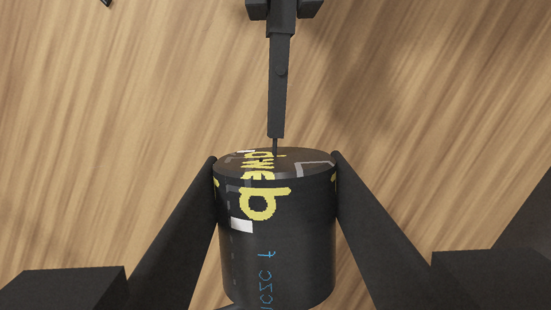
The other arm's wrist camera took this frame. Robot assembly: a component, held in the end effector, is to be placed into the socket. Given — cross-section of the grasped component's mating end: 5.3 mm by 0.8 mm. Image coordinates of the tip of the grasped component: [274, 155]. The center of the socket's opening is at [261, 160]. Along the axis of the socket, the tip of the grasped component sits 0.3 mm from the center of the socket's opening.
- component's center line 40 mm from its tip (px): [279, 32]
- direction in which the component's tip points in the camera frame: [-0.05, 0.98, 0.17]
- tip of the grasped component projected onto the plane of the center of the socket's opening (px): [274, 156]
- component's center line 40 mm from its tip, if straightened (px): [268, 31]

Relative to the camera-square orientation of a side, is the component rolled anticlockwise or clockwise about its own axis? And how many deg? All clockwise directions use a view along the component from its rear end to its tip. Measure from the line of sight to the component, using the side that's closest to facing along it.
Hard to tell from this view: somewhere between 1.0° clockwise and 30.0° anticlockwise. A closer look or another angle would help.

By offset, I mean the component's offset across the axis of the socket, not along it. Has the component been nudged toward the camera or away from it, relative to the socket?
Away from it

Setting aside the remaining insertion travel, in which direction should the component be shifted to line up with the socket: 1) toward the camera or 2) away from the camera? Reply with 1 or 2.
1

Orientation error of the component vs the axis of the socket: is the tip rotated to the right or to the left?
left

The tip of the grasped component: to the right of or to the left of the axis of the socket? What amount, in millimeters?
right, 4.5 mm

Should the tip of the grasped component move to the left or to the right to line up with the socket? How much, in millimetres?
left, 4.5 mm

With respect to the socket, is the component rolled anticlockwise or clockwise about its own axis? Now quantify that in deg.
Hard to tell from this view: probably between 11.0° clockwise and 20.0° anticlockwise. I'd look again from closer, or from another side.
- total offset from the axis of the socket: 6.6 mm
